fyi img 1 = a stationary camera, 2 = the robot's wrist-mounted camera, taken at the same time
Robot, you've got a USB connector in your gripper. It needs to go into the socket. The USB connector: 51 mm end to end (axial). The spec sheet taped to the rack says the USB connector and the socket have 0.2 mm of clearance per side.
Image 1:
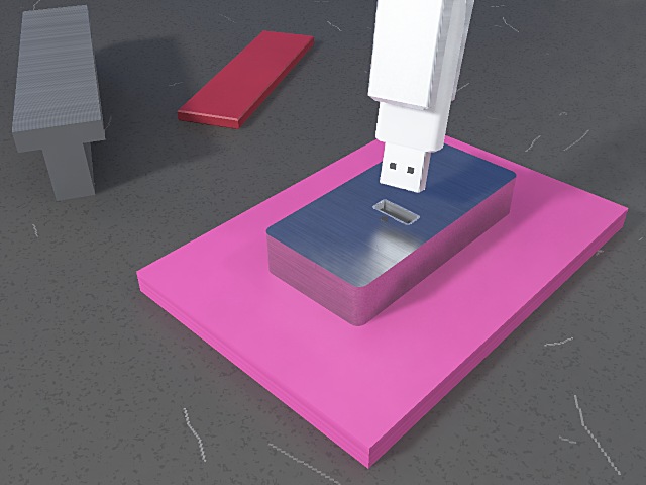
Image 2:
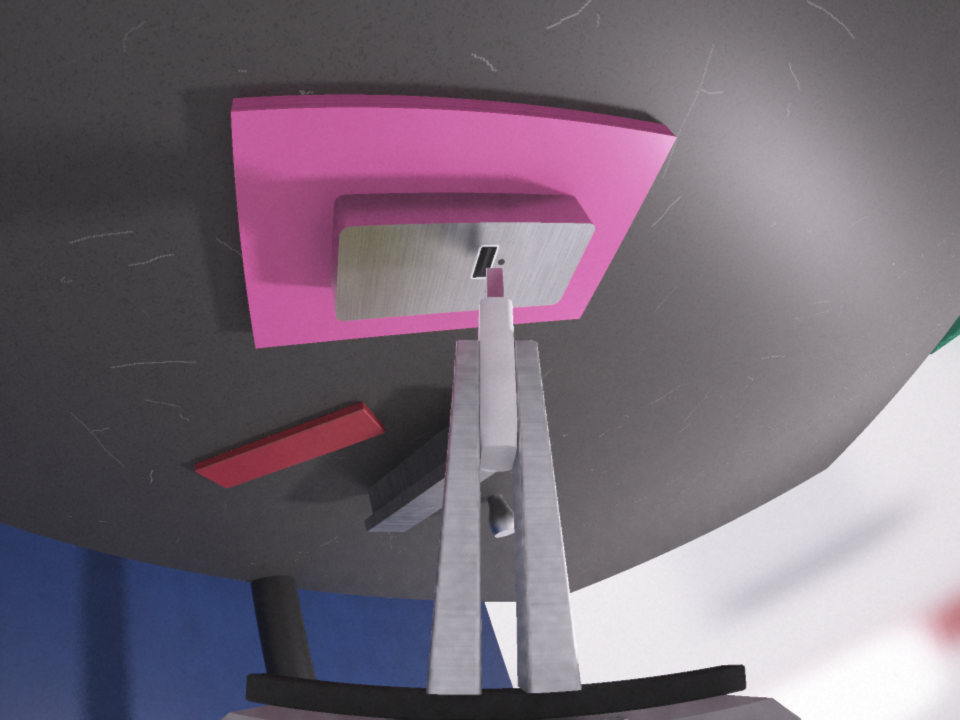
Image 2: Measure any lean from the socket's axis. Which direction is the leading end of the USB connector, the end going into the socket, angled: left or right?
right
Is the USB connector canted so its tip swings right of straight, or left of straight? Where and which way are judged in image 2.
Right
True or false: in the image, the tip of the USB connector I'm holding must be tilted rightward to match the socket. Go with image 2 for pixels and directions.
False
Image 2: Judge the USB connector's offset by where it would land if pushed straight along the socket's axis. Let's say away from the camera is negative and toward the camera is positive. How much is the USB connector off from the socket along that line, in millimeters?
+1.2 mm
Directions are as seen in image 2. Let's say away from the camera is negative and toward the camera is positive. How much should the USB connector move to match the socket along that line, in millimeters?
-1.2 mm
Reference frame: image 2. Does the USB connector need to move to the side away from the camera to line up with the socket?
Yes
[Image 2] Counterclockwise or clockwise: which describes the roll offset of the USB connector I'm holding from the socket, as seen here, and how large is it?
Counterclockwise, 13°.
